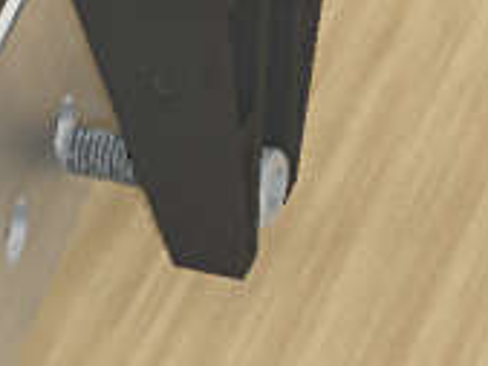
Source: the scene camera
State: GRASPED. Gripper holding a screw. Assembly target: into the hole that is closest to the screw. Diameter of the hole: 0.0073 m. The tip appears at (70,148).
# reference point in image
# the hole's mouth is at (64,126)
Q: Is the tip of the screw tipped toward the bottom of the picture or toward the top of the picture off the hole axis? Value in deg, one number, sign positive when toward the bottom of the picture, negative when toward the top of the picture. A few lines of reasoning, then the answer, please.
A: Tip at (70,148)
20 mm back along its center line: (233,181)
If it were straight, that would be at (238,171)
The difference has a component of 10.9 px toward the bottom of the picture
At about 8.78 px/mm, that's 10.9 / 8.78 = 1.2 mm
Its tail end leans asin(1.2 / 20) = 3° that way, so its tip points toward the top of the picture
=> -3

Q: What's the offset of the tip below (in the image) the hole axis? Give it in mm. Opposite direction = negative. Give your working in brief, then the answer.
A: Tip at (70,148), hole at (64,126)
Gap along the axis ≈ 0.4 mm
Pushed straight in, it lands at (67,148)
Its miss has a component of 21.3 px toward the bottom of the picture
Scale that way ≈ 8.68 px/mm
Offset = 21.3 / 8.68 = 2.5 mm
=> 2.5
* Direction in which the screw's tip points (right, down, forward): [-0.94, -0.17, 0.31]
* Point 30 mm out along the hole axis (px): (319,160)
